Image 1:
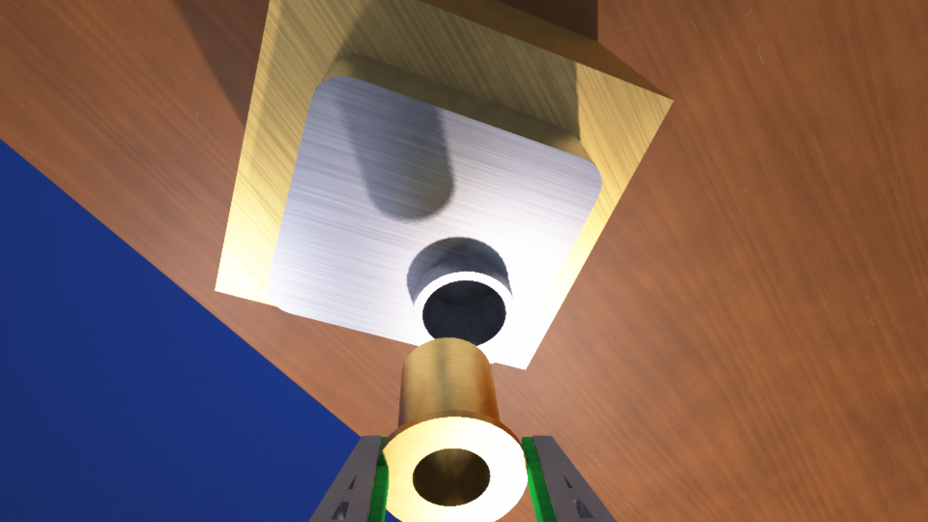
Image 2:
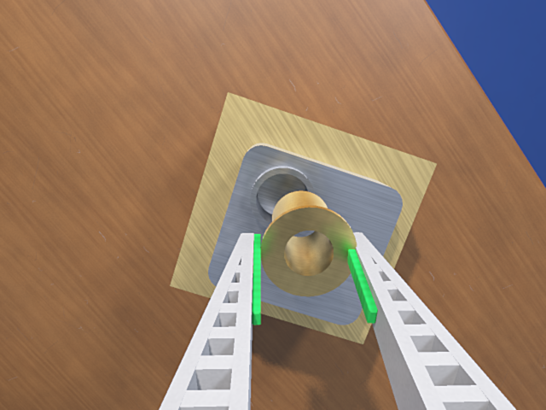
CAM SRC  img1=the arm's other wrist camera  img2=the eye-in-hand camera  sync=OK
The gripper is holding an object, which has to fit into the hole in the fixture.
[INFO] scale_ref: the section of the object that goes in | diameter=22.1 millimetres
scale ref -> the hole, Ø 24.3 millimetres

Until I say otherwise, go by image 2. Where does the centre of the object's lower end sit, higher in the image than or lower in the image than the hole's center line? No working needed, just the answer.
Lower
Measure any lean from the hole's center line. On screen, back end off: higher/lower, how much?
Lower, 6.0°
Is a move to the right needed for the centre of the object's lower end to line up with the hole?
No
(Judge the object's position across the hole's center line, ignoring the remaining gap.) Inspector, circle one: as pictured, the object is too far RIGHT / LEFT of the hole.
Right
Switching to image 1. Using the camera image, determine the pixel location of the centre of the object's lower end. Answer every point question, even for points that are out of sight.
(446,375)
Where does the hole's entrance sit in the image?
(464,315)
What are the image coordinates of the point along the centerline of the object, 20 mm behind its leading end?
(449,432)
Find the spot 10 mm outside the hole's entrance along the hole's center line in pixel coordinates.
(466,337)
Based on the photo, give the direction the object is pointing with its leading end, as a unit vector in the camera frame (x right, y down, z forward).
[-0.05, -0.42, 0.91]
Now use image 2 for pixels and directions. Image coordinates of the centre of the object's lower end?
(300,218)
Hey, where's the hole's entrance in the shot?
(282,200)
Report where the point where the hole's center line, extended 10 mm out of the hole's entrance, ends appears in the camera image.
(283,204)
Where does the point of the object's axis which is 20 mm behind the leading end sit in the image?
(305,238)
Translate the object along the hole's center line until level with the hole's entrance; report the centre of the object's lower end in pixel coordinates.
(295,204)
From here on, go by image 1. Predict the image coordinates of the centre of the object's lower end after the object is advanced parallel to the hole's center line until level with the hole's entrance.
(444,309)
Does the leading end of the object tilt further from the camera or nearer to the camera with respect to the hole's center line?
Further
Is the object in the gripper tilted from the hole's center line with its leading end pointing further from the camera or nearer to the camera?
Further
